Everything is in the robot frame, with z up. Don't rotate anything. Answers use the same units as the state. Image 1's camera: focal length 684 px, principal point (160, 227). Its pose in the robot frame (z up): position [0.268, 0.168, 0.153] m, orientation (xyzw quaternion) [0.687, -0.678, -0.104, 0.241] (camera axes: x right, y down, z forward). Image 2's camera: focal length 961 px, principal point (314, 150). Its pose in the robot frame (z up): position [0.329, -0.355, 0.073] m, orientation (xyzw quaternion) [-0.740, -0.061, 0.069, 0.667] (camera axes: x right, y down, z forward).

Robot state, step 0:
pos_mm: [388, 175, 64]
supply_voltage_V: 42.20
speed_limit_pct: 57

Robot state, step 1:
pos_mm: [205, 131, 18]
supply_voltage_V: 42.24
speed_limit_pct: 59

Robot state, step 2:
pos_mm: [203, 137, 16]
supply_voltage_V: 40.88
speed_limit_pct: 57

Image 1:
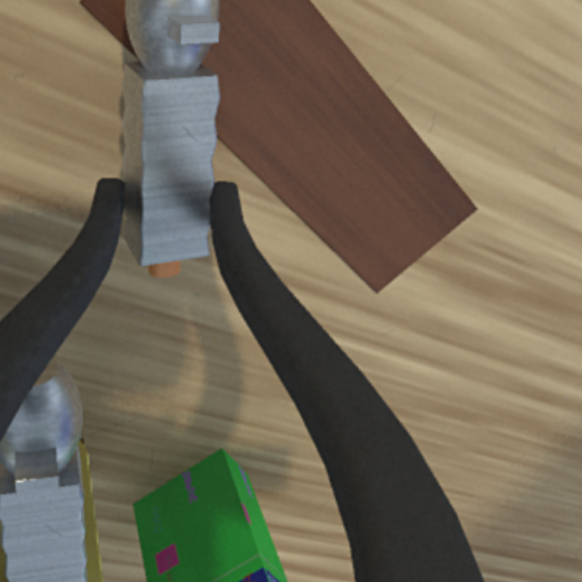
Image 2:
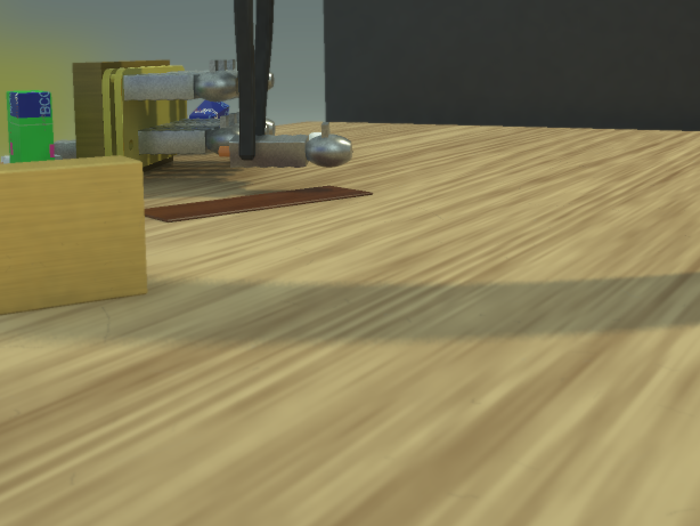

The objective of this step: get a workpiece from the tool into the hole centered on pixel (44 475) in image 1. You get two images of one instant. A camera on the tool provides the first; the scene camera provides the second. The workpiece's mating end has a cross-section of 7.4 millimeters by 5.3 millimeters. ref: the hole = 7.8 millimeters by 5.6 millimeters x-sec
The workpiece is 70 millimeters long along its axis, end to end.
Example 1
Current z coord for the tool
16
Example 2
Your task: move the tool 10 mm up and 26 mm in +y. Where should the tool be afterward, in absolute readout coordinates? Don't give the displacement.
[203, 163, 26]
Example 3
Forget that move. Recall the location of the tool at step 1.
[205, 131, 18]
